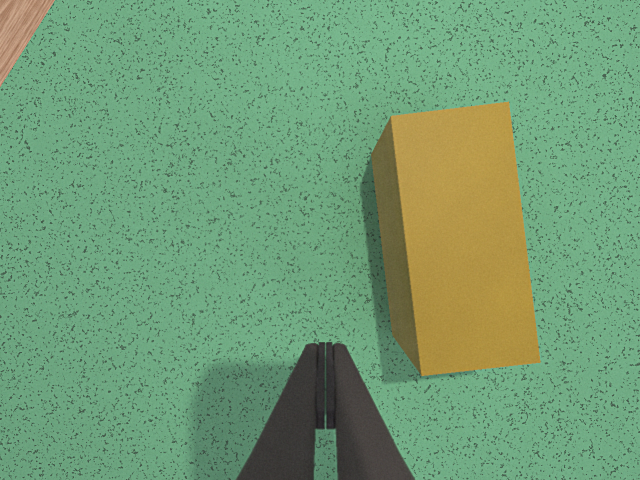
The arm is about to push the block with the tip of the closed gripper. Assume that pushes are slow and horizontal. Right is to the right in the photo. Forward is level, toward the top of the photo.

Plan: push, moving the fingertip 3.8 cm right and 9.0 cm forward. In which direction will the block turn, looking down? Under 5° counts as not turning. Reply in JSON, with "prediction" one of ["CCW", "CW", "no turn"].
{"prediction": "CW"}

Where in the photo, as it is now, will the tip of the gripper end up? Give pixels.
(434, 90)

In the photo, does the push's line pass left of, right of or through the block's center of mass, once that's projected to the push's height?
Left of it

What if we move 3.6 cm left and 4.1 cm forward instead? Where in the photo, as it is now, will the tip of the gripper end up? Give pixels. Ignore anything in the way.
(222, 232)

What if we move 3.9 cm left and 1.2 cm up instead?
(205, 359)

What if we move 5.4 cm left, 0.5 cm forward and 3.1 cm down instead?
(200, 316)

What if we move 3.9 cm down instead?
(325, 325)

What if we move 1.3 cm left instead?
(289, 349)

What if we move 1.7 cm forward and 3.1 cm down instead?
(325, 288)
